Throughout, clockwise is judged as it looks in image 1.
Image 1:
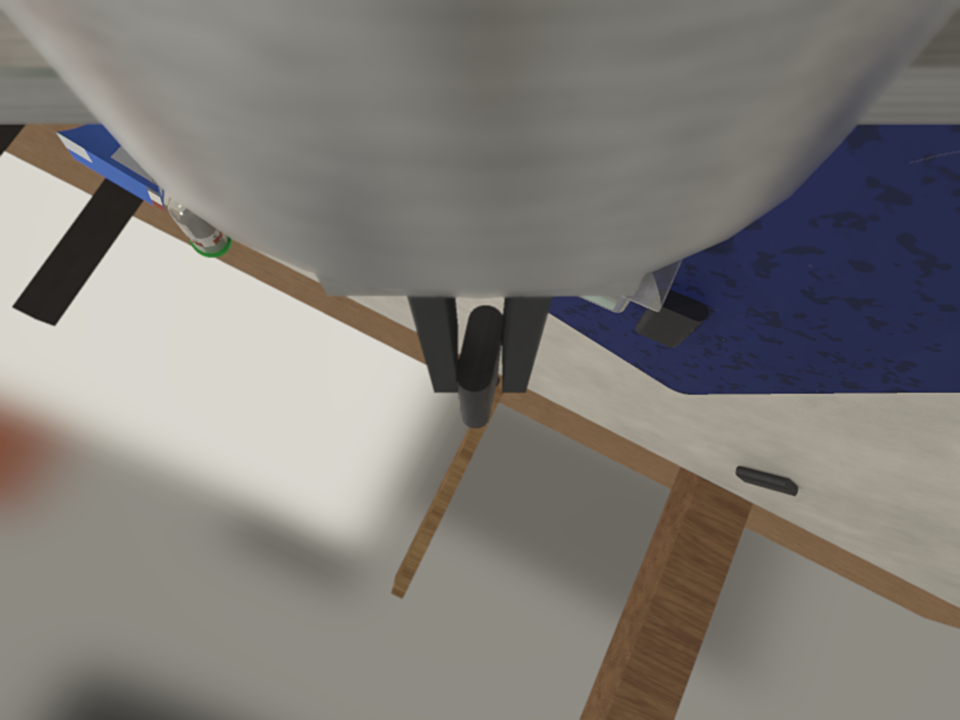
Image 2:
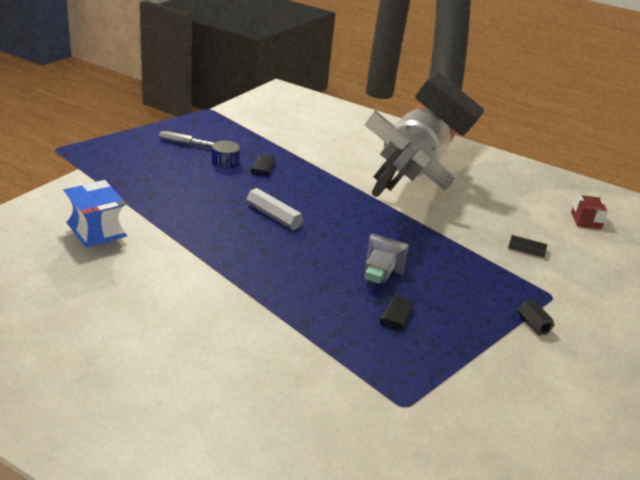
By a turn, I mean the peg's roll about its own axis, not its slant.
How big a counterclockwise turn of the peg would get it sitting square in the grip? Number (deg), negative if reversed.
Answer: 11

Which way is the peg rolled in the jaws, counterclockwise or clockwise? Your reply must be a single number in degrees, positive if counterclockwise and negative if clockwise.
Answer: -11
